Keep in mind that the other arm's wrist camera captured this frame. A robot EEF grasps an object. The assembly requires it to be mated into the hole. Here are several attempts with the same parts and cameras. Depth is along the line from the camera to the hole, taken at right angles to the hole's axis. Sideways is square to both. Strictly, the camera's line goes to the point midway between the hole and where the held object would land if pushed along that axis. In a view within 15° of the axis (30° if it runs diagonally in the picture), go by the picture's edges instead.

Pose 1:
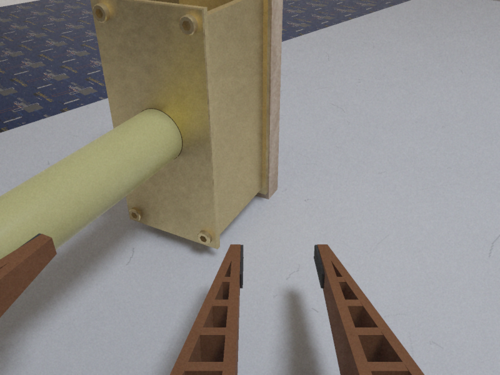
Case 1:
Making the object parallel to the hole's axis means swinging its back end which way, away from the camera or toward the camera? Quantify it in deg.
0°
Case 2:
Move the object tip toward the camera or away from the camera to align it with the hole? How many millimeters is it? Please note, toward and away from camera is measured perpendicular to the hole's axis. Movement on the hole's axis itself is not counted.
0.0 mm

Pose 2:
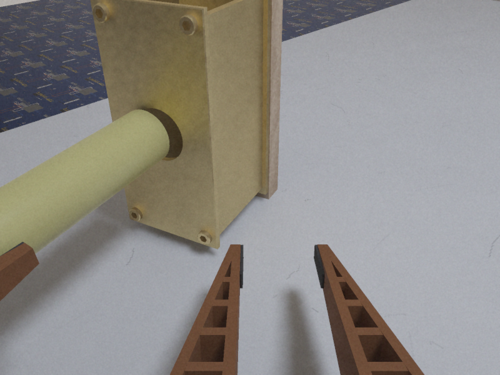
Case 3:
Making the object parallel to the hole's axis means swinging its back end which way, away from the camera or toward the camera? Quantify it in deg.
0°
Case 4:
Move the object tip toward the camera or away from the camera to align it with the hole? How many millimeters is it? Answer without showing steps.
toward, 4.0 mm

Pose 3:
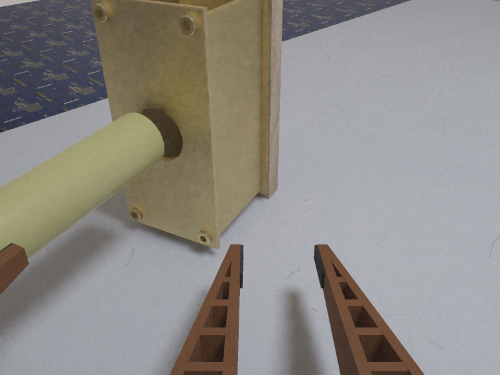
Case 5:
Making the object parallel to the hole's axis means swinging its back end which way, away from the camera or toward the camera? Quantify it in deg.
toward, 1°
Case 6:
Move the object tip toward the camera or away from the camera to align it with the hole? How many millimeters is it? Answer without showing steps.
toward, 3.3 mm

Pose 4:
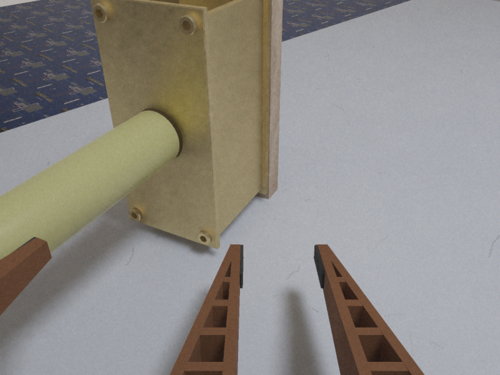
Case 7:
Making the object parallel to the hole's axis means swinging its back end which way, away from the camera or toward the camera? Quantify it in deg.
0°
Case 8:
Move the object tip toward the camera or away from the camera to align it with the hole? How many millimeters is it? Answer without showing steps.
away, 0.2 mm
